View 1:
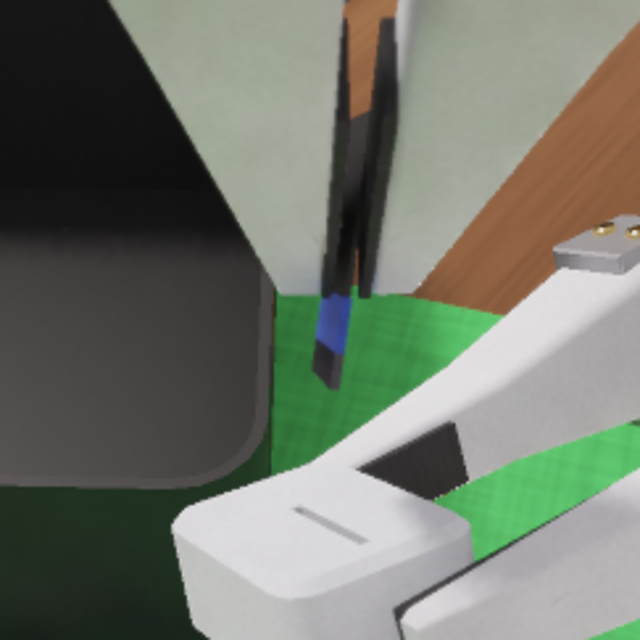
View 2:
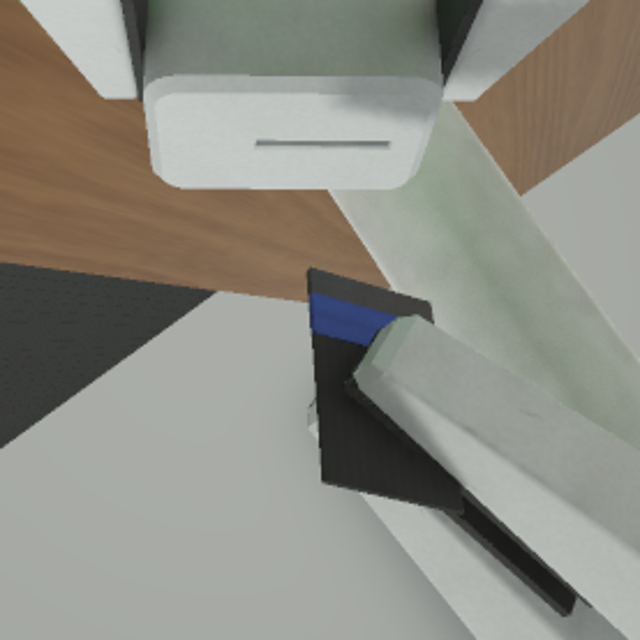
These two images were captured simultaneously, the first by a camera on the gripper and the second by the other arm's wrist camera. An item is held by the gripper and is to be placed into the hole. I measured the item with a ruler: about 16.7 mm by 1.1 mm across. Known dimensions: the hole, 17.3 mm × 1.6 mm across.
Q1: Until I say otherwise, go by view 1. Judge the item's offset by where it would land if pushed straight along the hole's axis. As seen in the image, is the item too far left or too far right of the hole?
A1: Too far right
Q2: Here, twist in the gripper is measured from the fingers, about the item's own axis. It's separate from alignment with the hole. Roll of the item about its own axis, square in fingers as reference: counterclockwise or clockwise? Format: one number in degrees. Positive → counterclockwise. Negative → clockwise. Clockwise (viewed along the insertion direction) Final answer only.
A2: 5.6
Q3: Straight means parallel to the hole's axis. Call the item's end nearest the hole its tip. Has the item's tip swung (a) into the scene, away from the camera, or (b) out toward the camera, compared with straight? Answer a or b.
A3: b
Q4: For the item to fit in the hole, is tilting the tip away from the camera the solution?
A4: Yes
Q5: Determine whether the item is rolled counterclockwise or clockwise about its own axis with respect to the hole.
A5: Clockwise
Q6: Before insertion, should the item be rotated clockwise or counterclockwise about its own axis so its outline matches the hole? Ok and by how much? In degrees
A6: Counterclockwise, 22.9°
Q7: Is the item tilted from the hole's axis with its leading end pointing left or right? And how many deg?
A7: Left, 17.2°
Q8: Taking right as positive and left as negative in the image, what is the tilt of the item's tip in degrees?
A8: -17.2°
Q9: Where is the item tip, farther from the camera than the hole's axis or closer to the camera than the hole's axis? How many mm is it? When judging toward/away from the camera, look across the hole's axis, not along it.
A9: Closer, 5 mm
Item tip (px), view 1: (324,379)
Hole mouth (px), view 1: (329,522)
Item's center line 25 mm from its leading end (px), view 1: (355,156)
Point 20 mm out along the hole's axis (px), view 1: (303,369)
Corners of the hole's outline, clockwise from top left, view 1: (290,507), (301,503), (371,539), (360,543)
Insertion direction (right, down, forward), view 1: [0.18, 0.91, 0.37]
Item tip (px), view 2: (369,287)
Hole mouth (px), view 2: (322,145)
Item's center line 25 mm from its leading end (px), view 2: (390,462)
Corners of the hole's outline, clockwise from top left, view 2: (256,141), (390,142), (389,148), (255,147)
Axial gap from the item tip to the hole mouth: 20 mm
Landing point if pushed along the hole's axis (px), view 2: (363,146)
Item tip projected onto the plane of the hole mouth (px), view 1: (349,534)
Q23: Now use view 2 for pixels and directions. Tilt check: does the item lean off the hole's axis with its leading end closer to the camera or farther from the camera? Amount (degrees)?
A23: Farther, 19.0°
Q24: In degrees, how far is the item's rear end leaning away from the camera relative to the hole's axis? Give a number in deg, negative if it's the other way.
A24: -19.0
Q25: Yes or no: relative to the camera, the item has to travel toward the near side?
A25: Yes
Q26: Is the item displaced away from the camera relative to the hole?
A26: Yes
